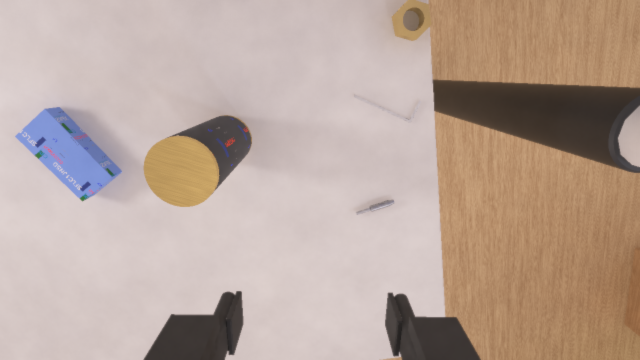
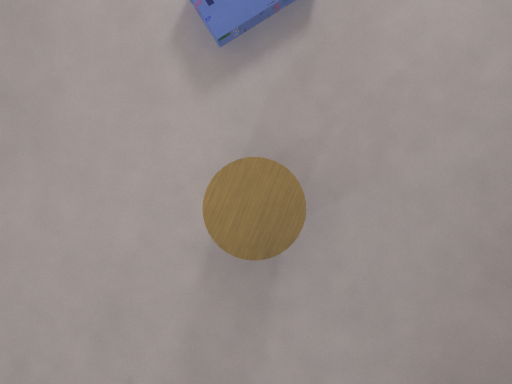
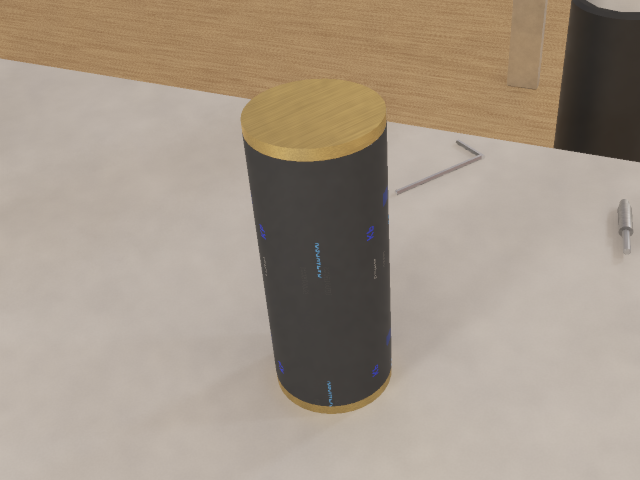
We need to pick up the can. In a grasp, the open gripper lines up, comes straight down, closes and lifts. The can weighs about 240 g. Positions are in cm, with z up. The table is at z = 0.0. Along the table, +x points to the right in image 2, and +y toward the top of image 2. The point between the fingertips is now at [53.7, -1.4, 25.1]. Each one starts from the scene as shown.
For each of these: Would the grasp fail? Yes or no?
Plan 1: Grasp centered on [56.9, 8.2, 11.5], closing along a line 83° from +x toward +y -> No
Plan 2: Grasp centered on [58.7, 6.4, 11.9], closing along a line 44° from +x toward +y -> Yes
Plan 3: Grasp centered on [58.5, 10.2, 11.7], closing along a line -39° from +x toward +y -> Yes
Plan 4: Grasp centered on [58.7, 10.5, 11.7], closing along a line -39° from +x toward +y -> Yes
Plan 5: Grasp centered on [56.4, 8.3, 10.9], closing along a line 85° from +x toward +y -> No
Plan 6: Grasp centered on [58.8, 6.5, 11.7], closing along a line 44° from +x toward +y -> Yes
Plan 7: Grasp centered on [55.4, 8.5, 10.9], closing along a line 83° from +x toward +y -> No
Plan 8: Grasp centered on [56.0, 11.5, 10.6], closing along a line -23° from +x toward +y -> Yes
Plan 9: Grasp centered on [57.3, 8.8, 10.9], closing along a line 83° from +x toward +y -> Yes
